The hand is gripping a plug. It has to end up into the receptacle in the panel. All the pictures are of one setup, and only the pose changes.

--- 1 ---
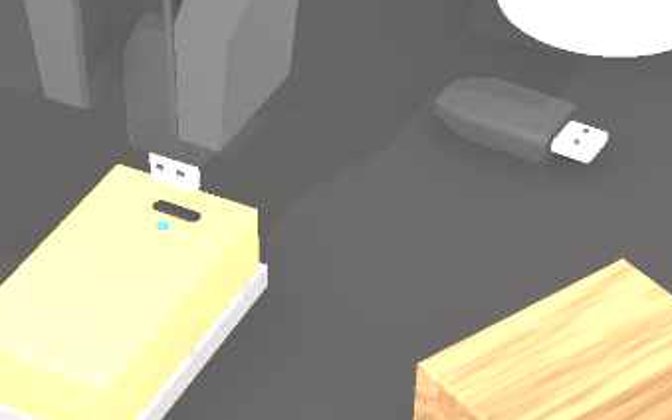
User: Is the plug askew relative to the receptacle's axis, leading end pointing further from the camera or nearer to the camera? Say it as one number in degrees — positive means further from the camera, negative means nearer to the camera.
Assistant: 0
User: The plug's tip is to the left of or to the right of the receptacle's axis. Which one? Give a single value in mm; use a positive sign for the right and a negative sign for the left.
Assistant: 0
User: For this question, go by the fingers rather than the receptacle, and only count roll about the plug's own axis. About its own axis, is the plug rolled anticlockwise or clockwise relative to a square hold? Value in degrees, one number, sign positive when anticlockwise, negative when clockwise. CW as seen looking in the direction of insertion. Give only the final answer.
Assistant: 0
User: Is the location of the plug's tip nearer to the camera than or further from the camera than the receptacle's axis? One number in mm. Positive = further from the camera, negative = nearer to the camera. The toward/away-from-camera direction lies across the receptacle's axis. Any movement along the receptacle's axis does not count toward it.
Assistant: 0
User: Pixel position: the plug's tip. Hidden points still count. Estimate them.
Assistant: [175, 182]

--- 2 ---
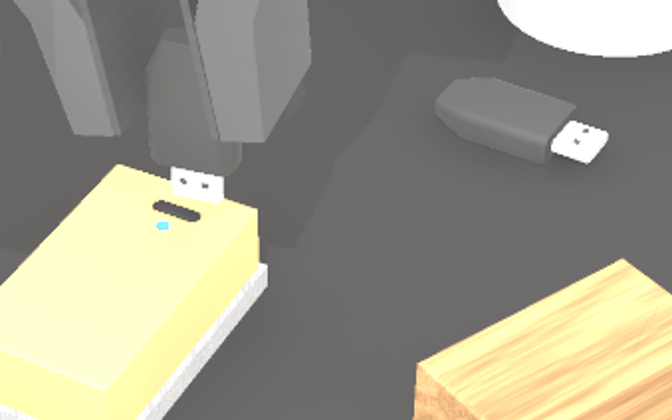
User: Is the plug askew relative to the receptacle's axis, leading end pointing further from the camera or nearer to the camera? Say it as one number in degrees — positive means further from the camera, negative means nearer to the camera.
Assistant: 0
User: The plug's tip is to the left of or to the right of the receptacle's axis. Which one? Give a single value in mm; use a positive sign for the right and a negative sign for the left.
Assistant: +3
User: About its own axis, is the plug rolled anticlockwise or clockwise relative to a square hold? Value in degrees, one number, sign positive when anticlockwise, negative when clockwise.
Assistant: 0
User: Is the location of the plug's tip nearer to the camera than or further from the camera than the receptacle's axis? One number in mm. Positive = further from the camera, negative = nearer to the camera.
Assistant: -2
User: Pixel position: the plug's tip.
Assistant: [197, 195]

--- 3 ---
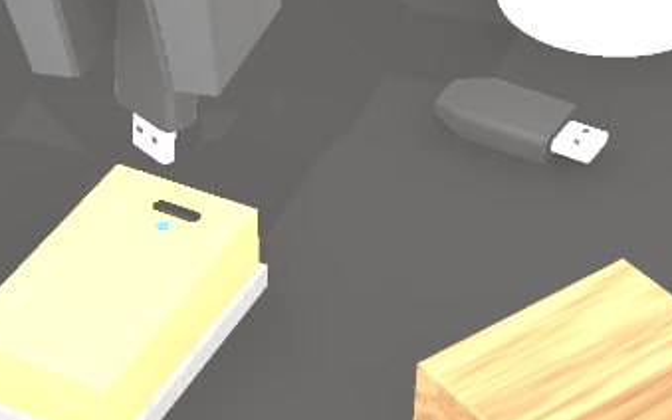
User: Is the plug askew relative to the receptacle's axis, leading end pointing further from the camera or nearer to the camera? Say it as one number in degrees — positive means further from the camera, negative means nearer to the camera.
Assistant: -5
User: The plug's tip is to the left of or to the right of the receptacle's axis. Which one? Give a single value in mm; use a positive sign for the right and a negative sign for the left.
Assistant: -3
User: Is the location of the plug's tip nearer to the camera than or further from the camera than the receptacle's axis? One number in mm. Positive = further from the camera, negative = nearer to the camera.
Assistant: -8
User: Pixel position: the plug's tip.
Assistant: [153, 151]

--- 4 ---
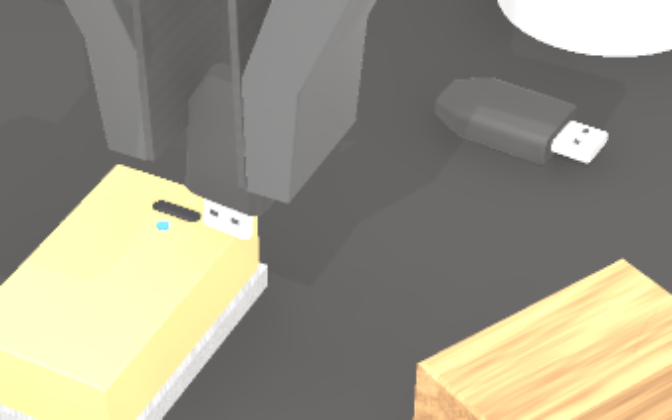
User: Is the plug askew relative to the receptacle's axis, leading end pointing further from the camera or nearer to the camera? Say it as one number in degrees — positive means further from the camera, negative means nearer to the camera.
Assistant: +1
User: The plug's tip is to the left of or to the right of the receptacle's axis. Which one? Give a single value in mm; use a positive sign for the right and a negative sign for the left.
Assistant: +8
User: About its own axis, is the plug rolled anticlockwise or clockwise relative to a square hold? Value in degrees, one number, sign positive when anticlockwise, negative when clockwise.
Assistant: 0
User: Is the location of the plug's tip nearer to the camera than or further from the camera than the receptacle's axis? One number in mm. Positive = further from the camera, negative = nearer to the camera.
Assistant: -5
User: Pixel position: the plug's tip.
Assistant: [227, 228]

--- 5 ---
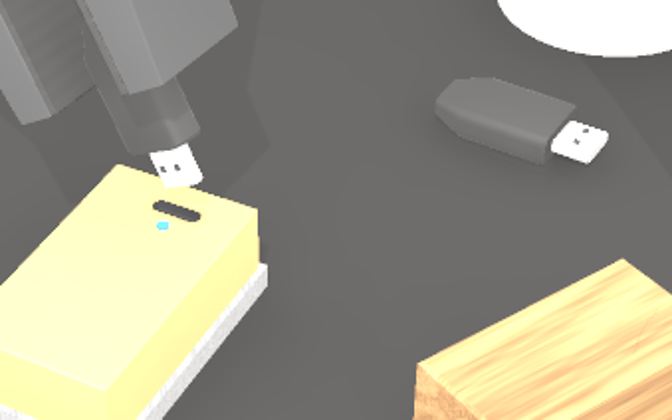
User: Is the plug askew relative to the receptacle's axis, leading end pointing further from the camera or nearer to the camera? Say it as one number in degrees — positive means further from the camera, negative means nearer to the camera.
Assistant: -23
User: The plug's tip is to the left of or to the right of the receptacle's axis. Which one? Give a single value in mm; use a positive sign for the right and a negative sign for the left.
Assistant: +1
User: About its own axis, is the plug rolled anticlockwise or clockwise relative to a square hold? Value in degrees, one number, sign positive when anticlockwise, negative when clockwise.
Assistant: -12
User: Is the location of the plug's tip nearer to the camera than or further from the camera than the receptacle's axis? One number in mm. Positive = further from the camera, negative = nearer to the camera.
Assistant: -1
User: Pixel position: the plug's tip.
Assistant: [184, 183]

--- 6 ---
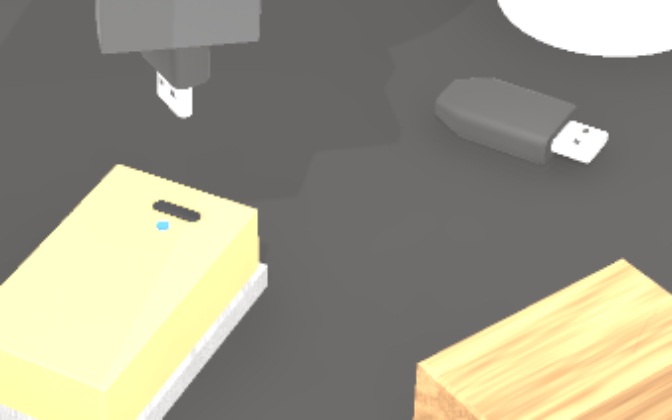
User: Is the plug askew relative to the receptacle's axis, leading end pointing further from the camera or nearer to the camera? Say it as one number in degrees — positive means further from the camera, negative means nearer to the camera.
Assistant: -1
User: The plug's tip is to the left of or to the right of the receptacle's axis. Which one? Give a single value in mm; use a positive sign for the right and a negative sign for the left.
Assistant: +1
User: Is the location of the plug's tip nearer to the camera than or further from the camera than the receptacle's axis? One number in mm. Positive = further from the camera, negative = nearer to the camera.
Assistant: -1
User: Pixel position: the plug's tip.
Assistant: [175, 103]

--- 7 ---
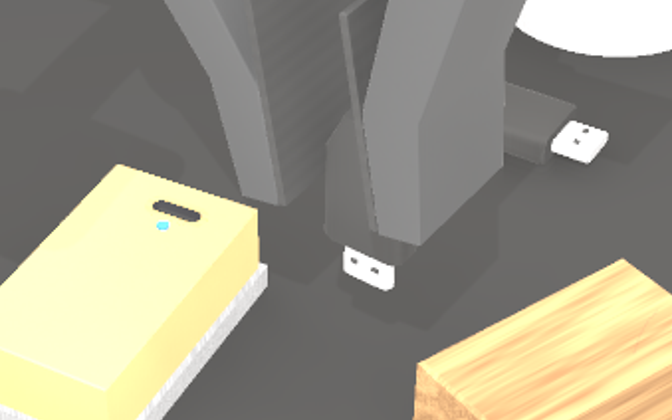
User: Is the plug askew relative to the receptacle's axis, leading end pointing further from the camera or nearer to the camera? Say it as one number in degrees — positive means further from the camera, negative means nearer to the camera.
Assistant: 0
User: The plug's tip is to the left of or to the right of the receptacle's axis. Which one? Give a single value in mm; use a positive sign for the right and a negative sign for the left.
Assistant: +29
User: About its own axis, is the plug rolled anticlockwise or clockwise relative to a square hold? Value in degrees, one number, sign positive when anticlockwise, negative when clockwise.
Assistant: 0
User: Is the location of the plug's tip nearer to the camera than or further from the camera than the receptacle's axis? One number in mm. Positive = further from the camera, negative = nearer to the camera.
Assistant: -16
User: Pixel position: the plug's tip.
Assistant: [368, 277]

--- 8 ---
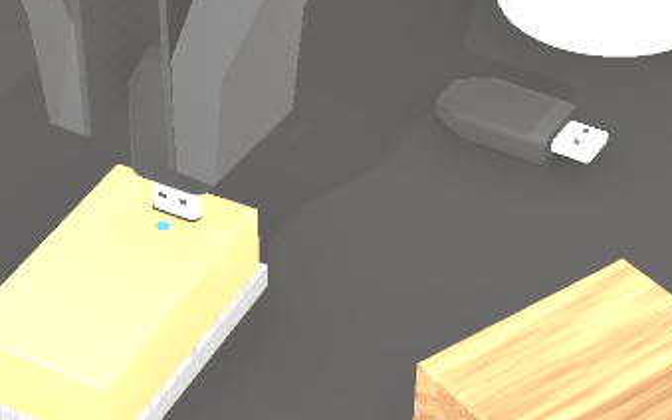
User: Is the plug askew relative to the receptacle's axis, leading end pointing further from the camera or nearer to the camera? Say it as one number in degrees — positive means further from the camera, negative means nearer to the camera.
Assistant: 0
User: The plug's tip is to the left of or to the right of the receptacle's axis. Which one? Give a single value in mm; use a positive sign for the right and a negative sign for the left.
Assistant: 0
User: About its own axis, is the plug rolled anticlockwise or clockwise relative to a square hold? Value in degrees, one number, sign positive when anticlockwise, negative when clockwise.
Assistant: +4
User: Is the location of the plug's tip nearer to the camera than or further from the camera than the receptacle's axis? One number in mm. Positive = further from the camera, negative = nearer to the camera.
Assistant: 0
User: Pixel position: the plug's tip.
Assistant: [177, 210]
